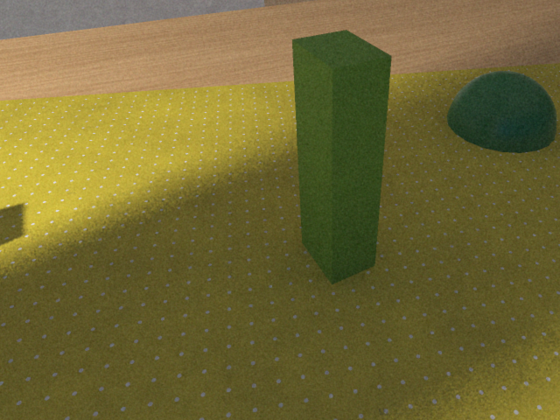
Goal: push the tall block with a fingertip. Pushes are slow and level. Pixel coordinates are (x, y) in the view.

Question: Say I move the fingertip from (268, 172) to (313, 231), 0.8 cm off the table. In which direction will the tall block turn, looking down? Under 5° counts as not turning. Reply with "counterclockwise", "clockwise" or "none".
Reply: counterclockwise
